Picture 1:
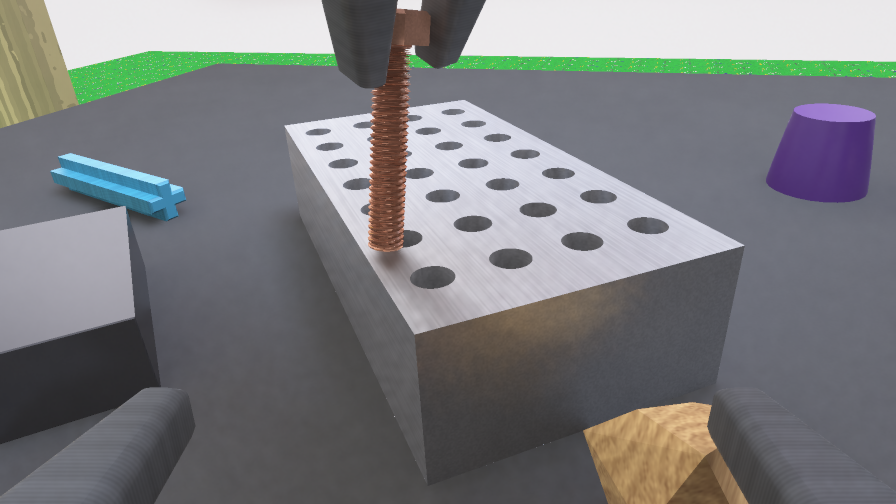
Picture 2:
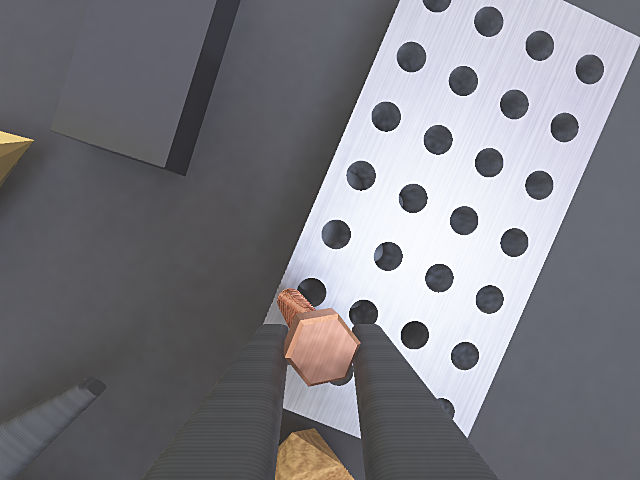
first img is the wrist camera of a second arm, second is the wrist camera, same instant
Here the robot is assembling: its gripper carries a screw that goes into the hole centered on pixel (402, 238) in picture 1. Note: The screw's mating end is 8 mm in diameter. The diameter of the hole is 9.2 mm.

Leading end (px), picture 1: [385, 246]
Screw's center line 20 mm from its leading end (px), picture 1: [388, 155]
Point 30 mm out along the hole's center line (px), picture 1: [390, 108]
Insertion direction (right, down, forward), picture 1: [0.04, 0.88, 0.47]
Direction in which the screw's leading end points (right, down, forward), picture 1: [-0.07, 0.93, 0.36]
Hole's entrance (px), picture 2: [311, 292]
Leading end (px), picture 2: [289, 300]
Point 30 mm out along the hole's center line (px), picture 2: [314, 315]
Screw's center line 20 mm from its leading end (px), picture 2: [300, 315]
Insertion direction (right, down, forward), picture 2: [-0.05, -0.04, 1.00]
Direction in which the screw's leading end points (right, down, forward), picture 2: [-0.21, -0.04, 0.98]
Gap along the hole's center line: 1.4 mm
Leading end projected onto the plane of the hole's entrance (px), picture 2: [290, 299]
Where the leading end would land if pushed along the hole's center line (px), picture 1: [386, 251]
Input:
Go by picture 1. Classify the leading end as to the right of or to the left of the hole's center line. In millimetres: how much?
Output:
3.9 mm left
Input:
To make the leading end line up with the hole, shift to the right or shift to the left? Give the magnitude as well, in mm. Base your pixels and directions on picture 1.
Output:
3.9 mm right
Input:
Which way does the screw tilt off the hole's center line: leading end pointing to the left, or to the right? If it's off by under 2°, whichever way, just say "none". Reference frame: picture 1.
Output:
Left
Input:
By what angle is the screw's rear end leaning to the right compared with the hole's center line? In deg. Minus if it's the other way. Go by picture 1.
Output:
7
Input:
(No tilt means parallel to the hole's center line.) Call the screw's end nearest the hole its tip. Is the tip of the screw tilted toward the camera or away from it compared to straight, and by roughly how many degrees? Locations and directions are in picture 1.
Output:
Toward the camera, 6°
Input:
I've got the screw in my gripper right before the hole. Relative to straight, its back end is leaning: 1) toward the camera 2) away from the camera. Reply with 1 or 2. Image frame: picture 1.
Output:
2
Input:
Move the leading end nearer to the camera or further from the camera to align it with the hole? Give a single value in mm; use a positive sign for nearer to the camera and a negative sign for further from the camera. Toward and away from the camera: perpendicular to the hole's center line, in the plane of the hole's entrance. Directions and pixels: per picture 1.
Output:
-5.8
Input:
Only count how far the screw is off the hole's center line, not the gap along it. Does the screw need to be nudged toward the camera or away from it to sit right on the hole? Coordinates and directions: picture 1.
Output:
Away from it
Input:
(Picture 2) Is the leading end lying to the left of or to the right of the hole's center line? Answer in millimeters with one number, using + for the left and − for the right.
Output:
6.6
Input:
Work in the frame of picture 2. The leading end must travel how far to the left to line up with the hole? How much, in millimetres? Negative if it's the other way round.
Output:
-6.6
